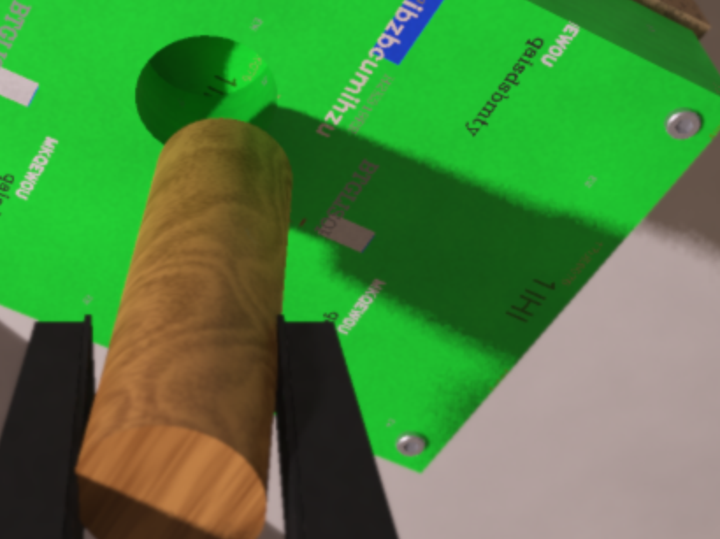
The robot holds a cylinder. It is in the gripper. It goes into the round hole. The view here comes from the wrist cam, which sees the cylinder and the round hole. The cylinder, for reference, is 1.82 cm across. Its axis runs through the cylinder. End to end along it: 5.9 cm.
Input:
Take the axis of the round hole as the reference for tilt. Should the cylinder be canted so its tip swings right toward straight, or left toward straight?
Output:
Left

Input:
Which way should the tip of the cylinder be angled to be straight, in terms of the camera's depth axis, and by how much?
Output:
Toward the camera, 3.8°

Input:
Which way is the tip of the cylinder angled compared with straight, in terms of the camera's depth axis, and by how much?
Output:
Away from the camera, 3.8°

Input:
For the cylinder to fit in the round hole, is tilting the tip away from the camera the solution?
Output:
No

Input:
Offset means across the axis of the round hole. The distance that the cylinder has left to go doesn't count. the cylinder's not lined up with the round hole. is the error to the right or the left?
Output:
to the right

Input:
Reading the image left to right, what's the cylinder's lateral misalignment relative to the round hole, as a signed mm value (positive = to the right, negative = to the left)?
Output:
+2.6 mm

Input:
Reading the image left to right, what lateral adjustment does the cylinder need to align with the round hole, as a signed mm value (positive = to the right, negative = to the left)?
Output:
-2.6 mm

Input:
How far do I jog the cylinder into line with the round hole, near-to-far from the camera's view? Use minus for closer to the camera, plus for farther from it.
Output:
-7.0 mm

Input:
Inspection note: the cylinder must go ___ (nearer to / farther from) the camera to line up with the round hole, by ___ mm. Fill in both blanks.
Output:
Nearer to, 7.0 mm
